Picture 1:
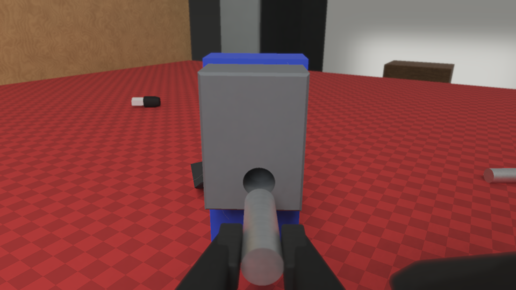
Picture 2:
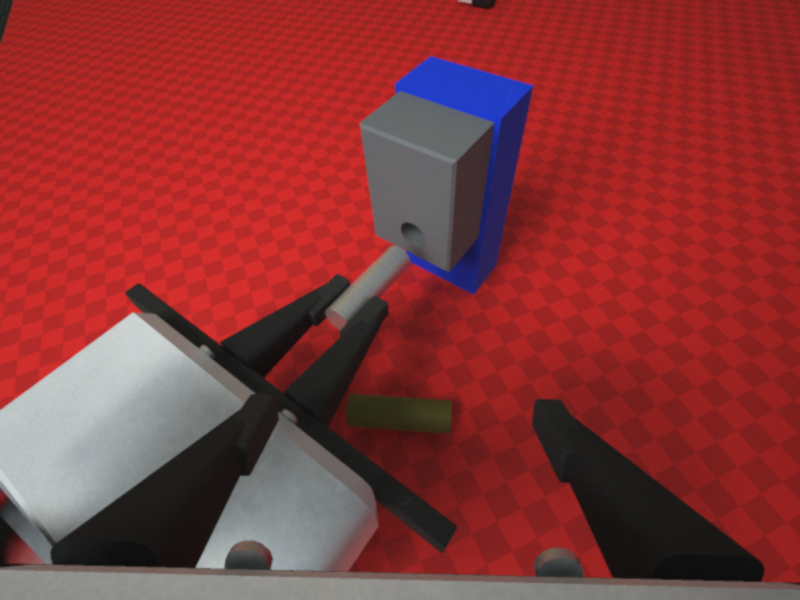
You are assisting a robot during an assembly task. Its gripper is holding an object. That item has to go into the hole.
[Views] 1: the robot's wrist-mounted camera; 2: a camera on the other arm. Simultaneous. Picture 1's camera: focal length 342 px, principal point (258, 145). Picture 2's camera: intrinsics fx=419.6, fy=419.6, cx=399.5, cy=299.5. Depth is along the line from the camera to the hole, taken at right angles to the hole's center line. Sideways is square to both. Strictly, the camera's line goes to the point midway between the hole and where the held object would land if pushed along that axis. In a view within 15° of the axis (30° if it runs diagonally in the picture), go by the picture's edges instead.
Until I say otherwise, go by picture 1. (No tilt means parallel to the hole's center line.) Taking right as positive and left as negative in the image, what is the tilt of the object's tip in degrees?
-2°

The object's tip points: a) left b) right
a

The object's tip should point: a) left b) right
b

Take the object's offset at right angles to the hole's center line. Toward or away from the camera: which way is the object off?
Away from the camera

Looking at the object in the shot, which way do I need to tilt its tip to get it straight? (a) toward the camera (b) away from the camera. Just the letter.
a

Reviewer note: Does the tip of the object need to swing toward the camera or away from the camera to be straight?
The tip needs to swing 5° toward the camera.
